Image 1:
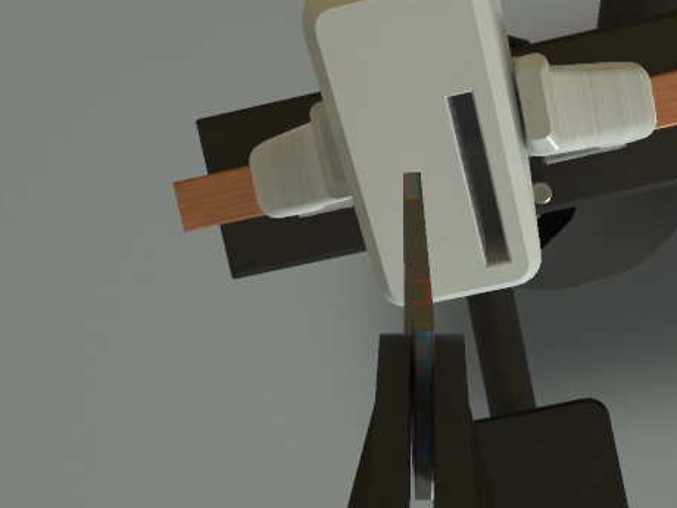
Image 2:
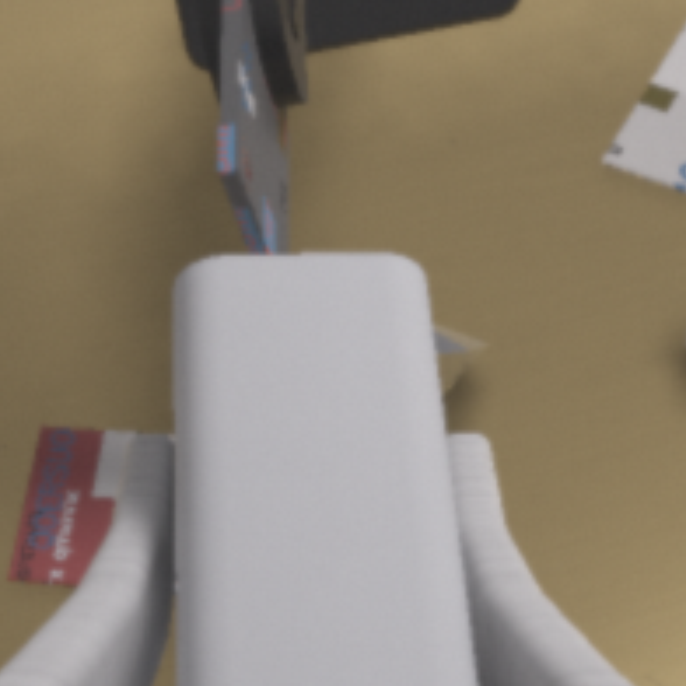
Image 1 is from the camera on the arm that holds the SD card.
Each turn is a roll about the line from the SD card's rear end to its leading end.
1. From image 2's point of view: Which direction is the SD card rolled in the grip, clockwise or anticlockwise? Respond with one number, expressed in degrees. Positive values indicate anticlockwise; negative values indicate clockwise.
0
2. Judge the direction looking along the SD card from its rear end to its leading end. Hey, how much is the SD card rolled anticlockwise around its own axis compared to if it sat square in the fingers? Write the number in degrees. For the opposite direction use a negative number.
0
